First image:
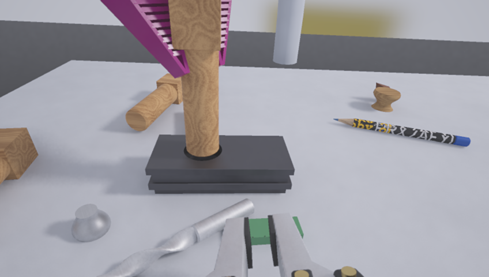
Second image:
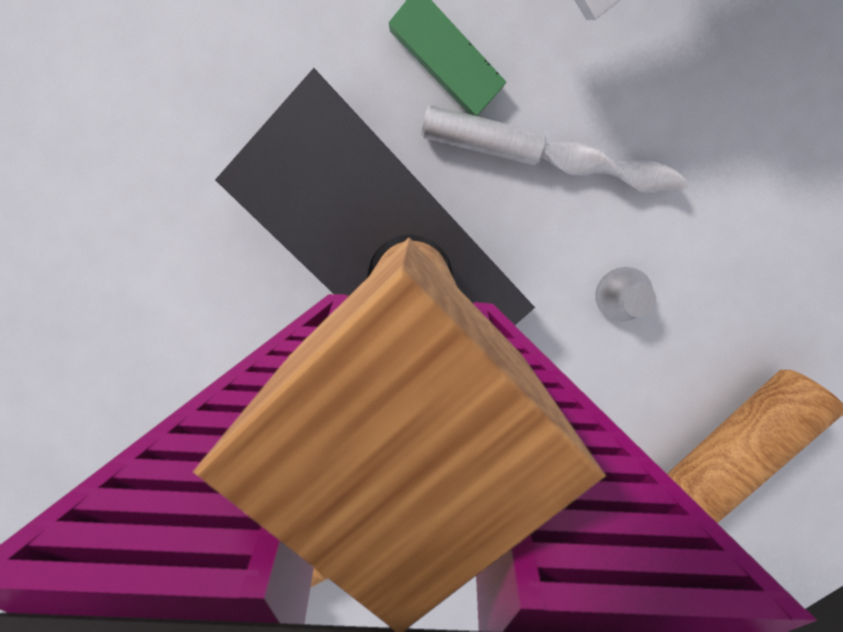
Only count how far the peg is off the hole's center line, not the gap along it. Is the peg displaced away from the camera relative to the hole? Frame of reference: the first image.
No
